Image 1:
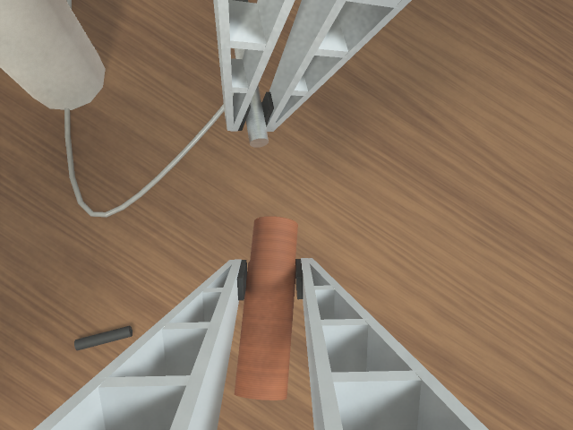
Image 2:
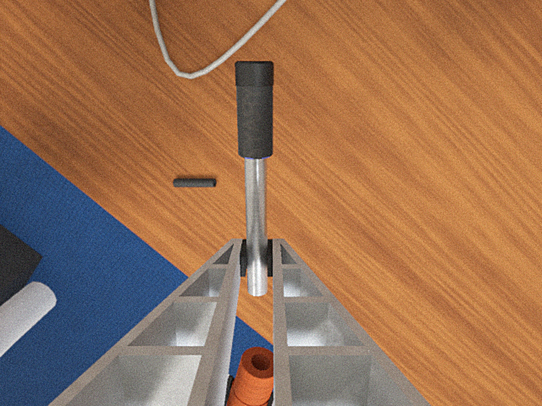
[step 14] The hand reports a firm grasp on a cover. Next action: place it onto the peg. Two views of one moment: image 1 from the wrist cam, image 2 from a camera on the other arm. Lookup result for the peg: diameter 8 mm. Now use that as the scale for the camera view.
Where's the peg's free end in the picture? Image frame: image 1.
[259, 142]
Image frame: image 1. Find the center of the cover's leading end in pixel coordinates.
[276, 222]
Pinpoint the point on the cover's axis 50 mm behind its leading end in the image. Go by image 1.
[263, 358]
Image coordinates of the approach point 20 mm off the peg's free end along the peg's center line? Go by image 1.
[266, 187]
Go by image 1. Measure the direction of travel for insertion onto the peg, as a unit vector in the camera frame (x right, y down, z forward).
[-0.17, -0.94, 0.29]
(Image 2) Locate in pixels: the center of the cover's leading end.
[260, 362]
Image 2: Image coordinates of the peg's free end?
[257, 290]
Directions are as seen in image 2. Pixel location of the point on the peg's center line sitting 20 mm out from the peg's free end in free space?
[258, 331]
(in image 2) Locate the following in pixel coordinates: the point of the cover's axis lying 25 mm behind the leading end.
[248, 400]
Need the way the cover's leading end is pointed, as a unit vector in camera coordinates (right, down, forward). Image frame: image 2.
[0.23, -0.87, -0.43]
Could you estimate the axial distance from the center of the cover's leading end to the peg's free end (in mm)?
35 mm
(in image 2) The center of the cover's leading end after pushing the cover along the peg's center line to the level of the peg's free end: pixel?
[259, 291]
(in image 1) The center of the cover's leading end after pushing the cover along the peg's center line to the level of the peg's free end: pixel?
[262, 141]
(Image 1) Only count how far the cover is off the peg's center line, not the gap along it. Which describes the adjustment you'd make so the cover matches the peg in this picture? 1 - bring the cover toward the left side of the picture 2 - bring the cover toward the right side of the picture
1
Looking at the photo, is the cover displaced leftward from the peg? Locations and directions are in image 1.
No
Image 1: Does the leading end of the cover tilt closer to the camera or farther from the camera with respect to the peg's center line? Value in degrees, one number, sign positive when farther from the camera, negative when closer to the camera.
0
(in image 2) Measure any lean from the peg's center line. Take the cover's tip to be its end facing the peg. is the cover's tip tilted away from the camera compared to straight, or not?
no
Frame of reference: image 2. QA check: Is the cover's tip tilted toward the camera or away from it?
The tip is tilted 6° toward the camera.
